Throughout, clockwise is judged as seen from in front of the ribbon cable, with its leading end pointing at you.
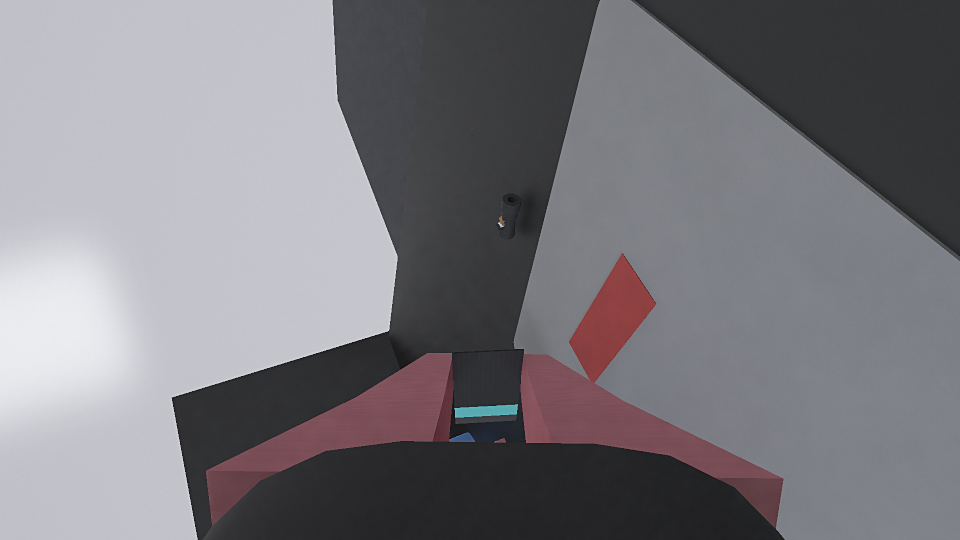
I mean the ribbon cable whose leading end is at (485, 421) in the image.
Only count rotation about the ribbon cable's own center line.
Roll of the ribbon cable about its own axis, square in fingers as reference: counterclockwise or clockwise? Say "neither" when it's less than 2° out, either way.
clockwise

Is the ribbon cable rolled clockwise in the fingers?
yes
